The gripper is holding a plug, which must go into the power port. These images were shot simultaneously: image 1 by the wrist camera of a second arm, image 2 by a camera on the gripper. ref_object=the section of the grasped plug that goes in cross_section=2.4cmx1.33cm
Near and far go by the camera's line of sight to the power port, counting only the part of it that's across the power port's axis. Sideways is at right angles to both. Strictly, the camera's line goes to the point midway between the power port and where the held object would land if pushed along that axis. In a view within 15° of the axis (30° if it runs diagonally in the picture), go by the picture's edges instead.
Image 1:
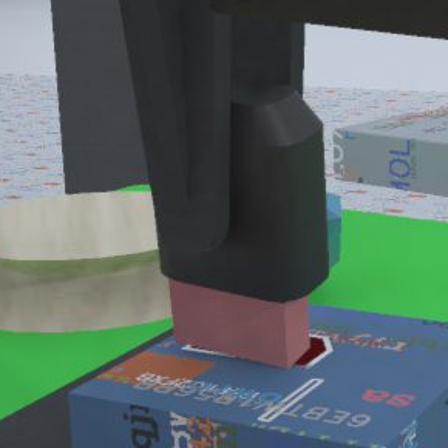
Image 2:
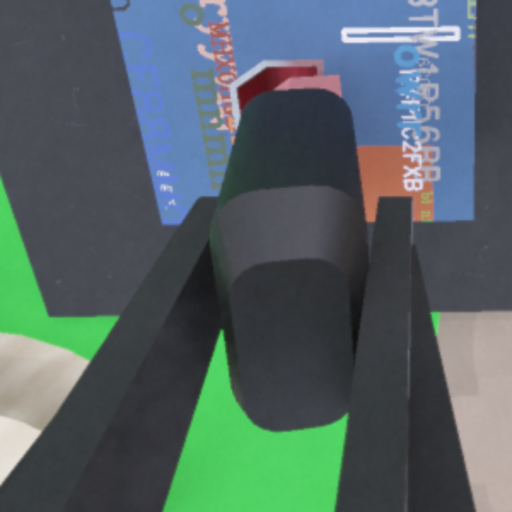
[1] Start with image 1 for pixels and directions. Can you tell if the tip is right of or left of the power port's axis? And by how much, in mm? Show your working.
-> Tip at [249, 338], power port at [265, 344]
Gap along the axis ≈ 2.3 mm
Pushed straight in, it lands at [250, 350]
Its miss has a component of 15.4 px left
Scale that way ≈ 5.41 px/mm
Offset = 15.4 / 5.41 = 2.8 mm
Final answer: 2.8 mm left
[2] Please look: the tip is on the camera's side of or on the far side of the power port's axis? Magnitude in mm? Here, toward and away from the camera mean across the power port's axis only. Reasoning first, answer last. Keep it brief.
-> Image 1: tip at [249, 338], power port at [265, 344]
Image 2: tip at [303, 143], power port at [283, 132]
Let g be the gap along the axis, d the offset away from image 1's camera, and s the offset to the right in image 1
s ≈ -2.8 mm
In image 1 it looks 1.2 mm out along the axis: 0.94 g + 0.34 d = 1.2
In image 2 it looks 3.9 mm across the axis (right is positive): -0.54 d - 0.84 s = 3.9
Solving: g = 2.3 mm, d = -2.9 mm
Final answer: 2.9 mm to the camera's side
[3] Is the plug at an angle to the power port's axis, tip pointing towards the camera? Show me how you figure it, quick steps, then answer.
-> If it were straight, the plug would be seen about 70° from end-on
It's seen about 60° from end-on
Its rear end leans 70 - 60 = 10° towards the camera, so its tip points away from the camera
Final answer: No
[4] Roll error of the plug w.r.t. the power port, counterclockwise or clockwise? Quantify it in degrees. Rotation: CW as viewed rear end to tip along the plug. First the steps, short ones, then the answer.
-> Across its tip, its midline runs from [195, 325] to [306, 352]
Matched to the power port, that would run from [194, 326] to [306, 351]
So it's rolled about 1° clockwise
Final answer: 1 degree clockwise
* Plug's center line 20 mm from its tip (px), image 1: [242, 241]
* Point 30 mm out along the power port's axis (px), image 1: [259, 189]
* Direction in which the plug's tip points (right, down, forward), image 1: [0.01, 0.92, 0.39]
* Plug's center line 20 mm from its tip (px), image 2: [301, 203]
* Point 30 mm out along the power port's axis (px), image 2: [236, 243]
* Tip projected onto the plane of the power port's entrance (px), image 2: [306, 136]
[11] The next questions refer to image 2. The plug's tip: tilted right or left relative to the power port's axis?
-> Left
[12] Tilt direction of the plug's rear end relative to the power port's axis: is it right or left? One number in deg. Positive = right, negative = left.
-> +7
